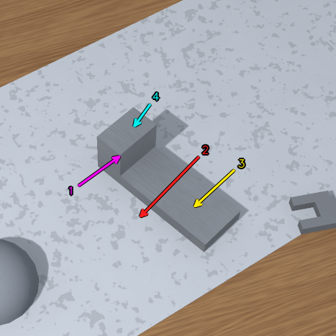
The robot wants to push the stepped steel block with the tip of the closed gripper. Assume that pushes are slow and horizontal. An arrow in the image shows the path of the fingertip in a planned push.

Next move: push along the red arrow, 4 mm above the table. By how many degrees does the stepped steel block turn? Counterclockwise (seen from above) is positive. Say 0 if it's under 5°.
-54
